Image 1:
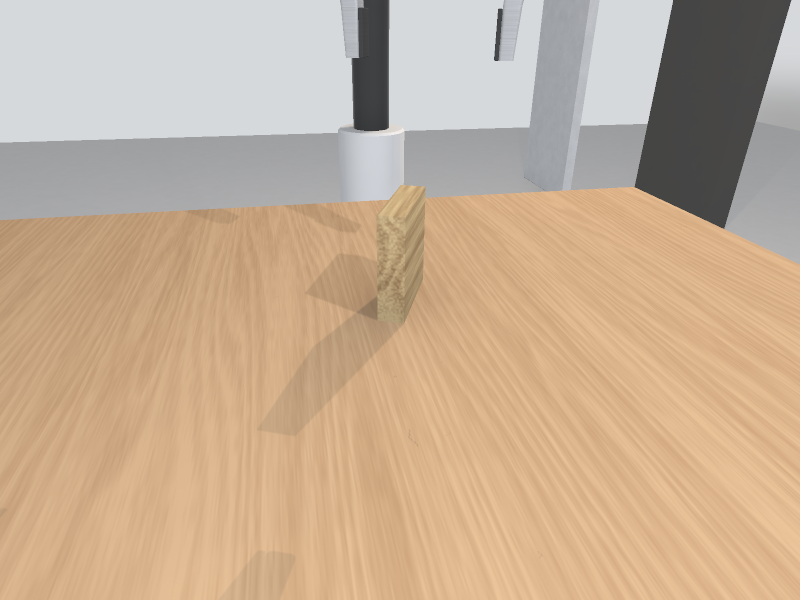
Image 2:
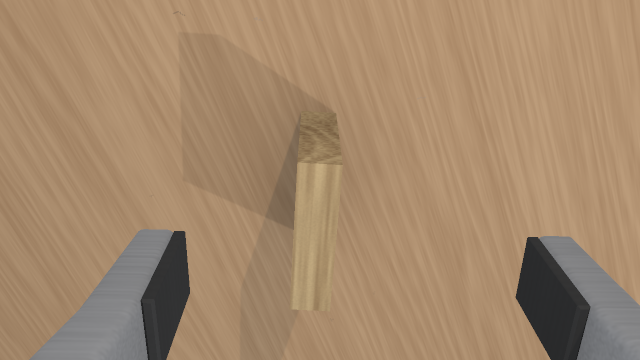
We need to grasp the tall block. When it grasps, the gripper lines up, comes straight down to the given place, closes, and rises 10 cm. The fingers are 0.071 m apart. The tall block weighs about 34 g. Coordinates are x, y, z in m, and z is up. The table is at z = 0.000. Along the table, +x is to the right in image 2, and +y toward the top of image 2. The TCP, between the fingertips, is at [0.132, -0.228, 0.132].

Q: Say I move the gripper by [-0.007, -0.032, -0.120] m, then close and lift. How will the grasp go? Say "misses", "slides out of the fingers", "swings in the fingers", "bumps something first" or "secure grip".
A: secure grip

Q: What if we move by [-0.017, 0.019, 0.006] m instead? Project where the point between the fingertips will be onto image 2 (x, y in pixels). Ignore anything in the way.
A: [270, 198]

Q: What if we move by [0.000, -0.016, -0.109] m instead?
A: [336, 154]
